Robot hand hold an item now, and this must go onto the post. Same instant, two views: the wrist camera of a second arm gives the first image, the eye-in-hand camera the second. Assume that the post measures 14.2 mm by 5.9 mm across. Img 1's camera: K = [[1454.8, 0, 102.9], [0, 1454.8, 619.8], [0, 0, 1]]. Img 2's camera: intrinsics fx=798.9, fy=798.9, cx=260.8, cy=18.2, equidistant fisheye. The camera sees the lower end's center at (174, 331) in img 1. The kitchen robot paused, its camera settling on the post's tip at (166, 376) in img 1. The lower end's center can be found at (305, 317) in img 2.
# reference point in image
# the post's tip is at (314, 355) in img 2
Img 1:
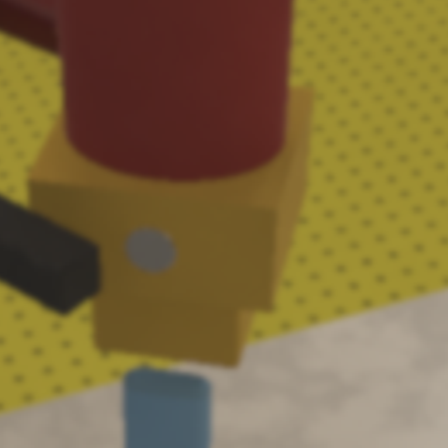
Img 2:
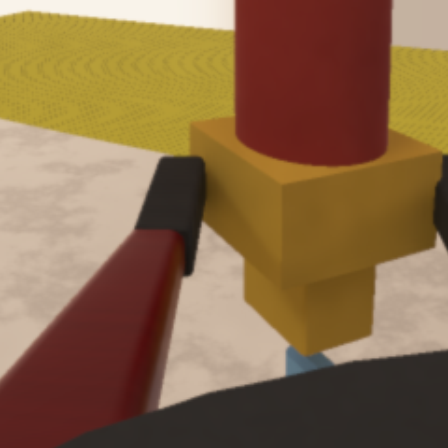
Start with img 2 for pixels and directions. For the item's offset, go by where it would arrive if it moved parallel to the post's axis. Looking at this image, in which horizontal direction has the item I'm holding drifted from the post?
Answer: To the left.
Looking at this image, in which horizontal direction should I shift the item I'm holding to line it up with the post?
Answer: To the right.
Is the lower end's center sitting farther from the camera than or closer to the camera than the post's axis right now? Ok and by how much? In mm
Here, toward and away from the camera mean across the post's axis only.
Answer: Farther, 0.1 mm
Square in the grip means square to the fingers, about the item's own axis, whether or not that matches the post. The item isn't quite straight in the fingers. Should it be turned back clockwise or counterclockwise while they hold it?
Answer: It should be turned back clockwise, 27 degrees.
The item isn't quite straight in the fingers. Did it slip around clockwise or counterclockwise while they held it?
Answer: It slipped around counterclockwise, 27 degrees.
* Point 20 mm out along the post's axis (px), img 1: (165, 269)
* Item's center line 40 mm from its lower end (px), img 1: (174, 87)
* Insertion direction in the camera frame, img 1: [0.04, 0.63, 0.77]
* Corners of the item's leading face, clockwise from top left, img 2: (242, 299), (307, 283), (374, 336), (303, 358)
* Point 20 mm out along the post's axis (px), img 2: (317, 257)
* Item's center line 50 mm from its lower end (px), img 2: (310, 35)
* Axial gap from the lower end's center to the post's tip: 7.9 mm
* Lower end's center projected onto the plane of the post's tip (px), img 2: (304, 354)
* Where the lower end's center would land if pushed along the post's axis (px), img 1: (174, 371)
